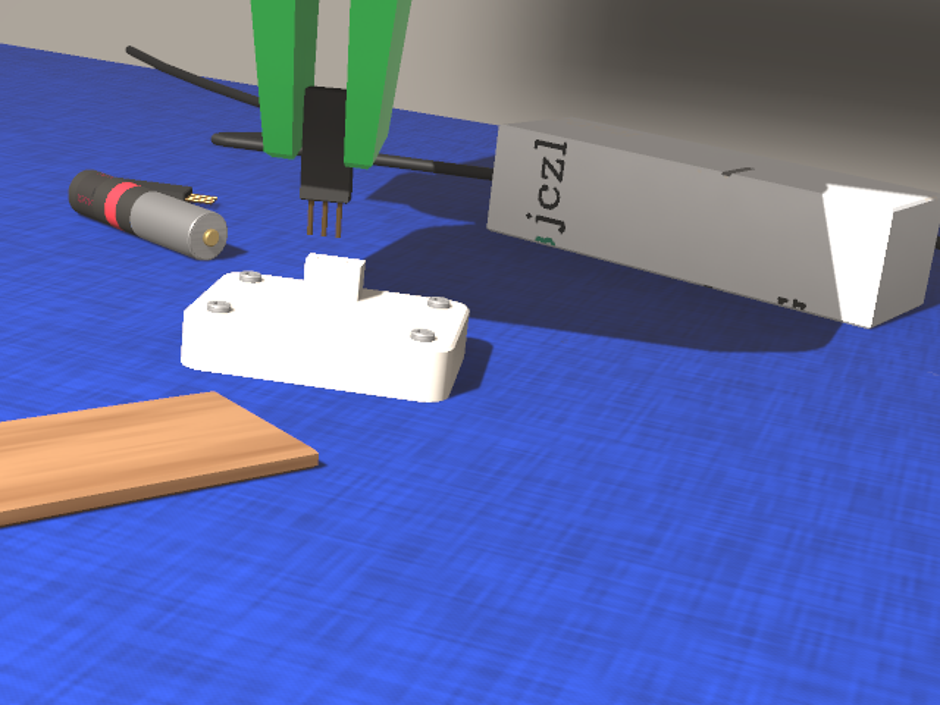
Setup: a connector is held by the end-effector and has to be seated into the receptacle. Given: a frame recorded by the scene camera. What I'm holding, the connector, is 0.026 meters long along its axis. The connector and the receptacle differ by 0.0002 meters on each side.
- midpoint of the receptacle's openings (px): (335, 259)
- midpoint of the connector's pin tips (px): (323, 236)
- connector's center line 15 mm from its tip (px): (328, 151)
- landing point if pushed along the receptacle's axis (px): (322, 255)
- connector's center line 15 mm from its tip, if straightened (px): (331, 152)

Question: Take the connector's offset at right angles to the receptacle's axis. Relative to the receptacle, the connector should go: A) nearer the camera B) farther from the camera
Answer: A

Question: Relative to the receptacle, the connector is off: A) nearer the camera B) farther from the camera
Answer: B

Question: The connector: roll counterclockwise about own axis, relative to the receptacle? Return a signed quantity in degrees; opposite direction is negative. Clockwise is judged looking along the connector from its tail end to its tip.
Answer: 0

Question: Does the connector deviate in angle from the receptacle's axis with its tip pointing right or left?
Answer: right

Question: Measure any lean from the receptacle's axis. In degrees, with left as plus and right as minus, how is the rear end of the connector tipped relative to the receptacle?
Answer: +2°
